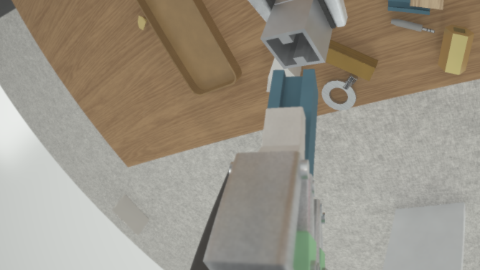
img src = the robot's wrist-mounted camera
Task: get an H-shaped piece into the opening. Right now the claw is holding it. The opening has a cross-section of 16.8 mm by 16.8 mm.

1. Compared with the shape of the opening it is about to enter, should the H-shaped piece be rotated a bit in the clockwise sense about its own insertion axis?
No

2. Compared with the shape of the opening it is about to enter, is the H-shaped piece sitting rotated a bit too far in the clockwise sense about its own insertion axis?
Yes

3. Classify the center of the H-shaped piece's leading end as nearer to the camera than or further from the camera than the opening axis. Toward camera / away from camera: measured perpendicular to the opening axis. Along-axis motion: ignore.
nearer

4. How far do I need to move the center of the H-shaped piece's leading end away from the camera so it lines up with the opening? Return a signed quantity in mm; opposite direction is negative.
3

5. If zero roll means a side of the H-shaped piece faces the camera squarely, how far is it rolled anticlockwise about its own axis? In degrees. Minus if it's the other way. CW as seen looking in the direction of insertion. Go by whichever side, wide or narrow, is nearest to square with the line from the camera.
12
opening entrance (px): (293, 50)
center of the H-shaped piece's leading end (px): (296, 81)
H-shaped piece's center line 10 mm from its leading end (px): (294, 103)
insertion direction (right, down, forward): [0.17, -0.90, 0.40]
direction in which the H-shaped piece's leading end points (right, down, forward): [0.05, -0.90, 0.43]
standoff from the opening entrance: 17 mm
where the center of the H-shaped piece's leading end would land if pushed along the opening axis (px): (305, 48)
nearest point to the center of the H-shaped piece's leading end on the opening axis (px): (283, 83)
